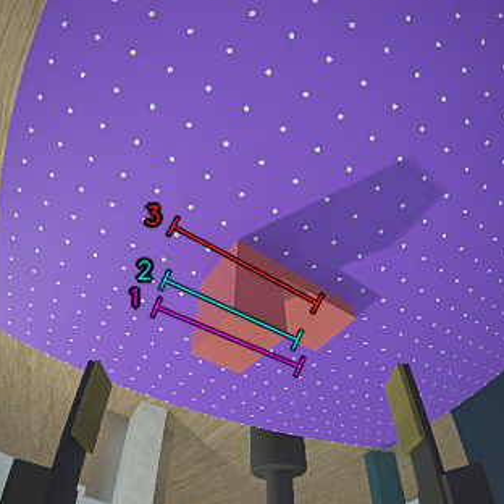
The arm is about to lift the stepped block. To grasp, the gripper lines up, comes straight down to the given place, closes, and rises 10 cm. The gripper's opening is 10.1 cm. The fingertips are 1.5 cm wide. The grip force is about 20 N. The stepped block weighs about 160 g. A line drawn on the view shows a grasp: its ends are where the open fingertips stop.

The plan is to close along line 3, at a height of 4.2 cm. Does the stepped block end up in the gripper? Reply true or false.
false
